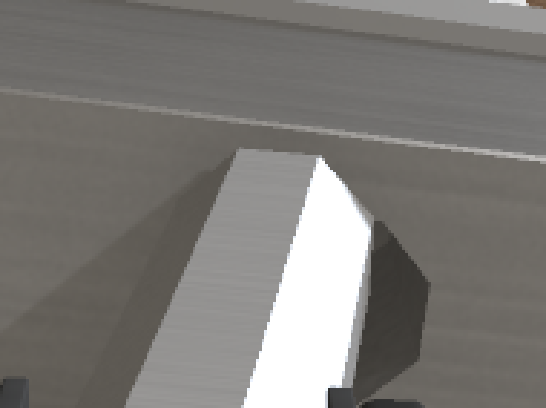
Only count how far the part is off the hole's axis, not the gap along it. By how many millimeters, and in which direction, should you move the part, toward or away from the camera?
7 mm away from the camera
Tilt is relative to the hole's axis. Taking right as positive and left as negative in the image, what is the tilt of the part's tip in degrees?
9°
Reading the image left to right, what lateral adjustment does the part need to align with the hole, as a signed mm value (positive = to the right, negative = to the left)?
+4 mm
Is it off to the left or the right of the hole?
left
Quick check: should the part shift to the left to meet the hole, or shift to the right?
It should shift to the right.
